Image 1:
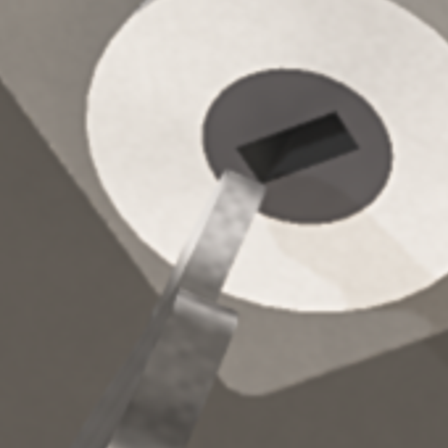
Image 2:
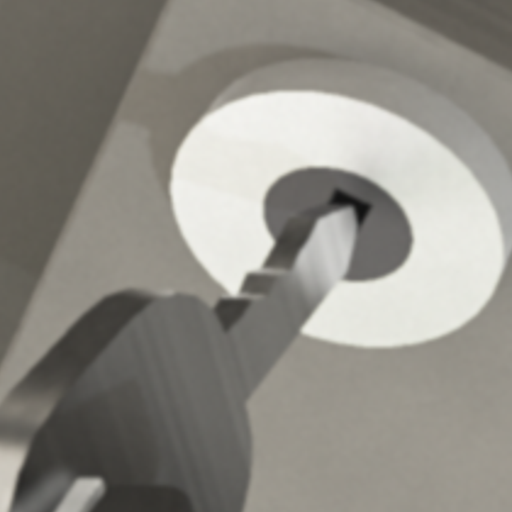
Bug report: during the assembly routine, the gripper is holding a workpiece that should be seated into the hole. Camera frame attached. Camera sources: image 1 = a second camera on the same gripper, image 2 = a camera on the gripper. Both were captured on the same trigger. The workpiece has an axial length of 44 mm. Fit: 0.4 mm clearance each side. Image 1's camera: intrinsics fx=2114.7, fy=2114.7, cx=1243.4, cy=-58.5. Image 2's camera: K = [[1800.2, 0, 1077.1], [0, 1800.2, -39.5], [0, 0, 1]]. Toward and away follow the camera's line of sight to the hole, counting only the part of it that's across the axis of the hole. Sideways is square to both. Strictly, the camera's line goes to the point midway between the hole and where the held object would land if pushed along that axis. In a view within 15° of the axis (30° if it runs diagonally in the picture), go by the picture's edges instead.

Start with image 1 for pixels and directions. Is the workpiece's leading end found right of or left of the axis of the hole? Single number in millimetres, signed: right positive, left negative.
-2.0
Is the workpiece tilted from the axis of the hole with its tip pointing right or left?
Left
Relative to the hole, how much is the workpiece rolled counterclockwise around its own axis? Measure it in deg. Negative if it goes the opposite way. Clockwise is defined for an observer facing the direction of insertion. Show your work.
Across its tip, its midline runs from (220, 179) to (256, 195)
Matched to the hole, that would run from (227, 173) to (249, 200)
So it's rolled about 33° counterclockwise
Final answer: 33
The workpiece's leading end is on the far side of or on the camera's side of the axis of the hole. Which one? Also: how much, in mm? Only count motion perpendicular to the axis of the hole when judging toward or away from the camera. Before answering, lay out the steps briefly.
Image 1: tip at (238, 187), hole at (298, 147)
Image 2: tip at (340, 215), hole at (338, 225)
Let g be the gap along the axis, d the offset away from image 1's camera, and s the offset to the right in image 1
s ≈ -2.0 mm
In image 1 it looks 4.2 mm out along the axis: 0.58 g + 0.81 d + 0.01 s = 4.2
In image 2 it looks -0.8 mm out along the axis: 0.73 g - 0.56 d + 0.4 s = -0.8
Solving: g = 2.6 mm, d = 3.4 mm
Final answer: Far side, 3.4 mm
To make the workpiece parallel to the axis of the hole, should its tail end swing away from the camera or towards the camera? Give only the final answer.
Towards
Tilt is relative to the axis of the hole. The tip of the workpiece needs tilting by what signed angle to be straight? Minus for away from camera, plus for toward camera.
-3°
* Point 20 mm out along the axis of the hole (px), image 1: (198, 312)
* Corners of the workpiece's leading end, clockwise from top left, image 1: (226, 169), (263, 184), (249, 205), (213, 189)
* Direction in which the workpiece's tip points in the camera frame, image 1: [-0.12, -0.51, 0.85]
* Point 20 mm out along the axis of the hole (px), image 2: (235, 394)
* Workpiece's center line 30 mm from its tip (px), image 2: (130, 474)
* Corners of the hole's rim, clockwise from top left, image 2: (335, 187), (373, 205), (340, 262), (303, 244)
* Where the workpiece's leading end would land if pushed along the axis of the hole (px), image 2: (352, 195)
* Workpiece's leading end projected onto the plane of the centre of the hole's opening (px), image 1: (250, 167)
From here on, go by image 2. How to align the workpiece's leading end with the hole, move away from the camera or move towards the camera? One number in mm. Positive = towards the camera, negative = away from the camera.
-3.9
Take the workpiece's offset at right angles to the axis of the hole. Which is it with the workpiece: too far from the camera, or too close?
Too close to the camera, 3.9 mm.
